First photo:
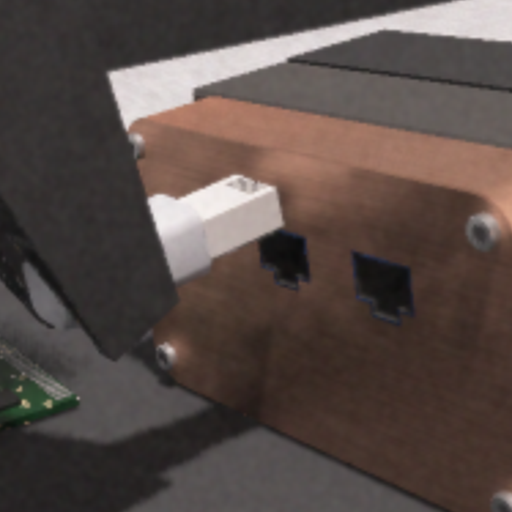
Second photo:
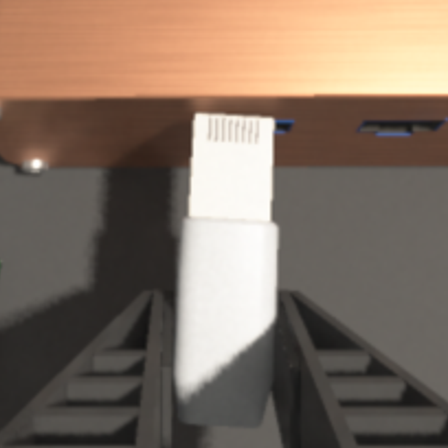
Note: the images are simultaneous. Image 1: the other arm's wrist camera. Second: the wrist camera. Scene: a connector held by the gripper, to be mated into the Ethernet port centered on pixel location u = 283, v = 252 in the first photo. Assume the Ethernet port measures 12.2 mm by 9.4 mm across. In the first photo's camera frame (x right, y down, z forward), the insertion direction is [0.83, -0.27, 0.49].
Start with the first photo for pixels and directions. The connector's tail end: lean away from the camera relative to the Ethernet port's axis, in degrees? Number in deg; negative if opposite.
5.7
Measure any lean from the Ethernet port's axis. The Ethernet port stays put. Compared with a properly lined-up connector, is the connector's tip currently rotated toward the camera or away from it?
The tip is rotated 5.7° toward the camera.
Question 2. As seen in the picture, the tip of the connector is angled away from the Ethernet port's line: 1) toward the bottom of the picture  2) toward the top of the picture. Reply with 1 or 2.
2
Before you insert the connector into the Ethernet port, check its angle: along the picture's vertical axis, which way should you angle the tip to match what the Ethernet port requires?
Down
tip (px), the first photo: (260, 199)
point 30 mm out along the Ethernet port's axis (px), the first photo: (133, 308)
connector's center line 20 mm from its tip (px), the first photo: (159, 244)
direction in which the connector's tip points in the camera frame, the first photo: [0.84, -0.36, 0.40]
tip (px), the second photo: (233, 118)
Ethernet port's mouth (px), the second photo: (251, 126)
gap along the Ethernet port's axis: 0.001 m
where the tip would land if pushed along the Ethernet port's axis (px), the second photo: (232, 113)
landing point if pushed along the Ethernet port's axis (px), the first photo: (264, 197)
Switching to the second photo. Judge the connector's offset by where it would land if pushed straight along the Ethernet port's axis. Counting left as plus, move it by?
-3 mm
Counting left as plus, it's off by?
3 mm
